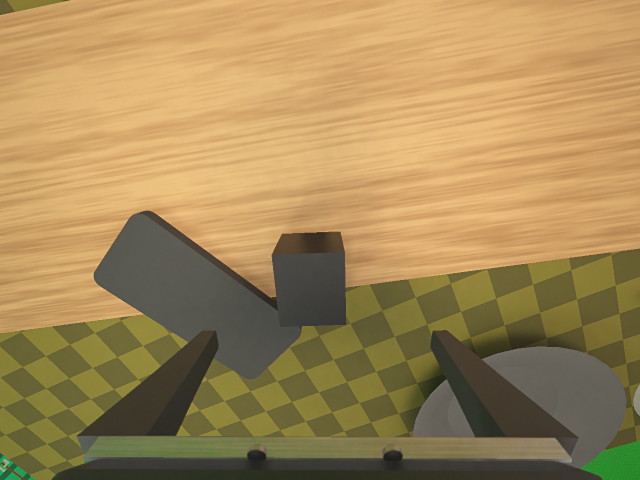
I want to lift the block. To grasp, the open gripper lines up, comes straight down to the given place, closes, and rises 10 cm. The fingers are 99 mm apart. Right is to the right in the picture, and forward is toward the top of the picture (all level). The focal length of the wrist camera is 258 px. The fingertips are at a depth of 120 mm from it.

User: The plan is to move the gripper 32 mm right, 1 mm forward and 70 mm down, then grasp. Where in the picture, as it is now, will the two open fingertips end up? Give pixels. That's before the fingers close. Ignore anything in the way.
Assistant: (299, 270) and (437, 269)

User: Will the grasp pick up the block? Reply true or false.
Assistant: false
